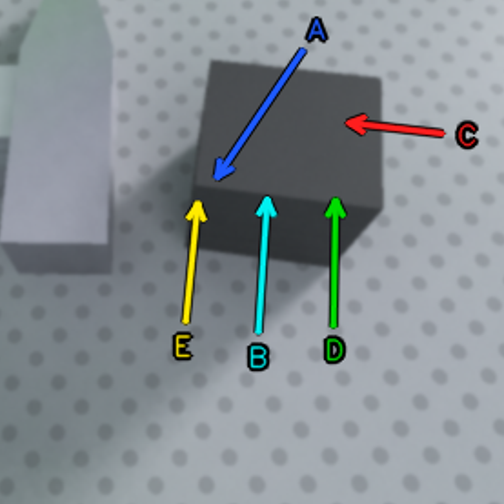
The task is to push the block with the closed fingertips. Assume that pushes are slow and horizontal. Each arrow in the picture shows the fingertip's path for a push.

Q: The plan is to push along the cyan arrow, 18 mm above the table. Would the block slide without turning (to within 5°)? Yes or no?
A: Yes
